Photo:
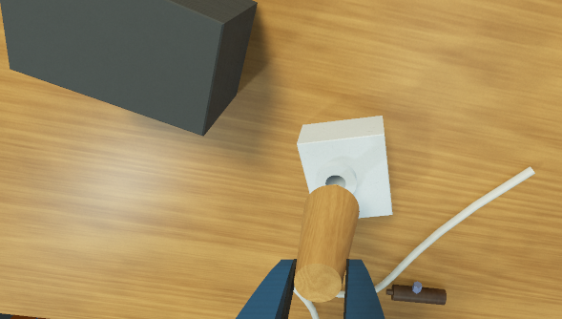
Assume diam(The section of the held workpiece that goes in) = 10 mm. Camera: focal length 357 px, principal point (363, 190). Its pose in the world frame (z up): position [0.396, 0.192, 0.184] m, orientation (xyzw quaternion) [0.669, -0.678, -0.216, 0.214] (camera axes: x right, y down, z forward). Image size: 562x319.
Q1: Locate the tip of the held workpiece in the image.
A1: (335, 192)

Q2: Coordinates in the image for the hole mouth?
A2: (335, 183)

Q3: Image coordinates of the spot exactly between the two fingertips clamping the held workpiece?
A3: (322, 263)

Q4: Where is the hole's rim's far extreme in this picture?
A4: (334, 191)

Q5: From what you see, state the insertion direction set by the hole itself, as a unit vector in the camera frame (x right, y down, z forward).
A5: [0.00, -0.58, 0.82]

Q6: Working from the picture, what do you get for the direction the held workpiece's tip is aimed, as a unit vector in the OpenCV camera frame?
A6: [0.01, -0.40, 0.92]

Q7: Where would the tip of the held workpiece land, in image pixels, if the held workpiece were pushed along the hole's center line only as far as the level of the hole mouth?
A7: (335, 186)

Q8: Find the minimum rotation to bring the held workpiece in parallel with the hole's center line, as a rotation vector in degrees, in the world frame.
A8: [0, -12, 0]

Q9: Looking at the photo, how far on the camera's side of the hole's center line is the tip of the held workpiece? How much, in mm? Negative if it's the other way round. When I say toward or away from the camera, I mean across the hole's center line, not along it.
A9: -1.7

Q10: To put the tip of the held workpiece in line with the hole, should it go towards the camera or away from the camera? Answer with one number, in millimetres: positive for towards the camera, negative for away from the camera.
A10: 1.7

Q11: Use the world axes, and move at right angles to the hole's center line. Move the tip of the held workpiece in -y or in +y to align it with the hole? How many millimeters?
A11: 0.0 mm

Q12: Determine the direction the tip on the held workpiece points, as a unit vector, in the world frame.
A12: [-0.21, 0.00, -0.98]

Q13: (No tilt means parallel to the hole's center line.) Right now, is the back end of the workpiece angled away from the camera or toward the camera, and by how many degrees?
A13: Toward the camera, 12 degrees

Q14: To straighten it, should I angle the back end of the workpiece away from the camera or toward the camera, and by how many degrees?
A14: Away from the camera, 12 degrees

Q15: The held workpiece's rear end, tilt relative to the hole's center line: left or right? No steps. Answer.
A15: Left
